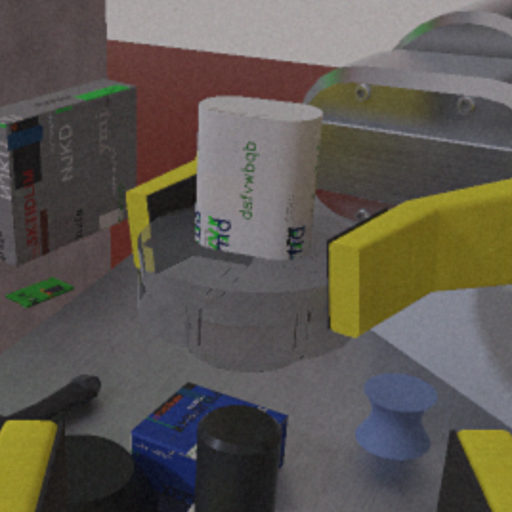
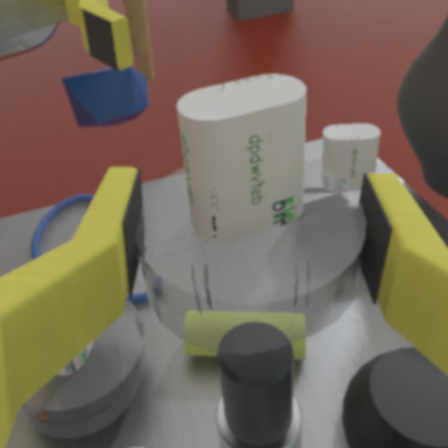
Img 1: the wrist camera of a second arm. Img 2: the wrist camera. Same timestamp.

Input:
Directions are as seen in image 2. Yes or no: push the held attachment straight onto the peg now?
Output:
Yes. It's lined up and straight, so guide it straight on.
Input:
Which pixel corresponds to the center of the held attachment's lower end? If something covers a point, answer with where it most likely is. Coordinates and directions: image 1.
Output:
[246, 342]
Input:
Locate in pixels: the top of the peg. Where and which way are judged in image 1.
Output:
[240, 424]
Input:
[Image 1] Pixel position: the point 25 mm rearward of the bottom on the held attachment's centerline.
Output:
[251, 255]
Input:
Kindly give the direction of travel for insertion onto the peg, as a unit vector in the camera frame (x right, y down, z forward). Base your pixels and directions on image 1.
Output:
[-0.01, 0.85, 0.52]
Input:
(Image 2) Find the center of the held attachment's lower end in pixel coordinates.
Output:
[251, 291]
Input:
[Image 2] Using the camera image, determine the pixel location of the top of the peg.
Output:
[254, 349]
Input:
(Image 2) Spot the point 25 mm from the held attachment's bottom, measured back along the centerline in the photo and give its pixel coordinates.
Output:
[248, 224]
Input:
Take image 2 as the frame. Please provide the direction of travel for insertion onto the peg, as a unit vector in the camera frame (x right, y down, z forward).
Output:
[0.09, 0.85, 0.53]
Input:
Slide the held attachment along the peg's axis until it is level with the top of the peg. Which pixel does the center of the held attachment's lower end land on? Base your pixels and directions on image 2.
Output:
[254, 349]
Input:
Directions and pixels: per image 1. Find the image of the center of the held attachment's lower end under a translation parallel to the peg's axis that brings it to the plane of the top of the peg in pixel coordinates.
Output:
[240, 424]
